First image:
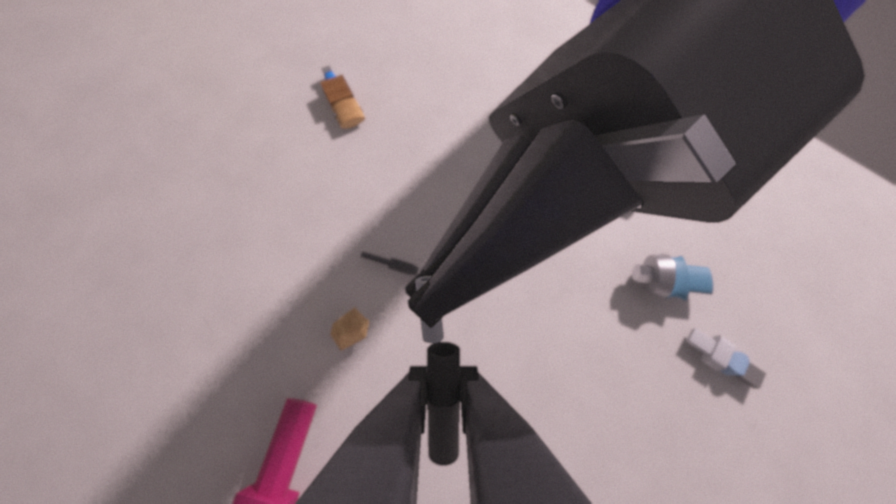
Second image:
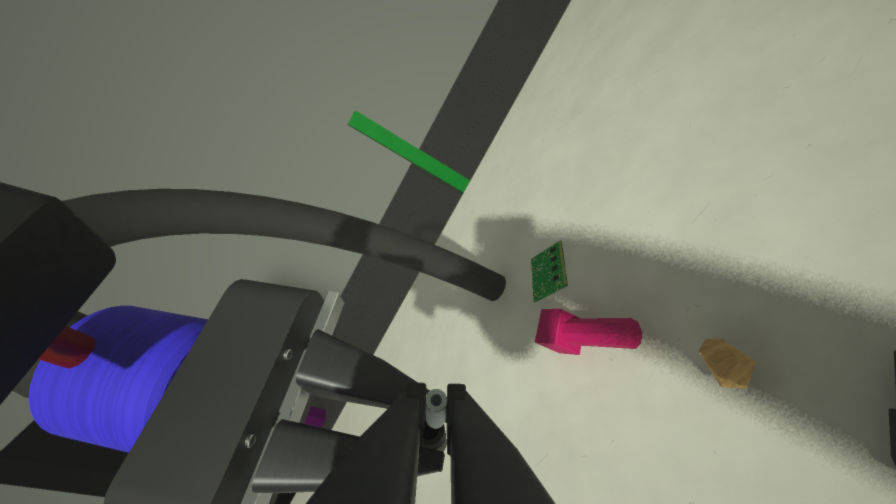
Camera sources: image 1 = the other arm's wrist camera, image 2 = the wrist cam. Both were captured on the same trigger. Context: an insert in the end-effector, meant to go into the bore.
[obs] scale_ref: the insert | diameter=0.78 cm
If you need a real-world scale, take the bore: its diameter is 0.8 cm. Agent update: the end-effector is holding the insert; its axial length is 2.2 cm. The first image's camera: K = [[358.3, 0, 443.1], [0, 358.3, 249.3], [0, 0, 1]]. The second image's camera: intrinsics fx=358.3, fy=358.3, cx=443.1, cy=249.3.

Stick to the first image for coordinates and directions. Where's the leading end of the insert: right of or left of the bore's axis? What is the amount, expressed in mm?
3.6 mm left
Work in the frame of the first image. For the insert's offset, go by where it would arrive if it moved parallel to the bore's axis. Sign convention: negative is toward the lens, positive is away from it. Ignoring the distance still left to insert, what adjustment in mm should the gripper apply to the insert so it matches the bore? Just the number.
-2.0
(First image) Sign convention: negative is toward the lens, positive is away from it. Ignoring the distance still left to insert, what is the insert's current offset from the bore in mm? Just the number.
2.0
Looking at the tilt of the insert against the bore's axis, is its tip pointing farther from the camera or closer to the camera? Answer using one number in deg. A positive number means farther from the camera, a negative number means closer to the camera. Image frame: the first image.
-2
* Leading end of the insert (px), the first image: (433, 338)
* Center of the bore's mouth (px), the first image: (443, 349)
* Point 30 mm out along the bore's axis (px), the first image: (443, 268)
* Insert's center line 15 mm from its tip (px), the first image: (428, 298)
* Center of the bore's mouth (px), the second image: (429, 428)
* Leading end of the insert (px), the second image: (435, 417)
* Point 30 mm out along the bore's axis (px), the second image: (423, 413)
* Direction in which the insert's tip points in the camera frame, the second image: [-0.03, 0.64, 0.77]
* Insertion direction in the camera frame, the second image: [0.03, 0.57, 0.82]
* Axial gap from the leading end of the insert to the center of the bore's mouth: 3.5 mm
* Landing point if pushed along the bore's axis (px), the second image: (436, 419)
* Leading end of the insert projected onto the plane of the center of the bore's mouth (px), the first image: (433, 346)
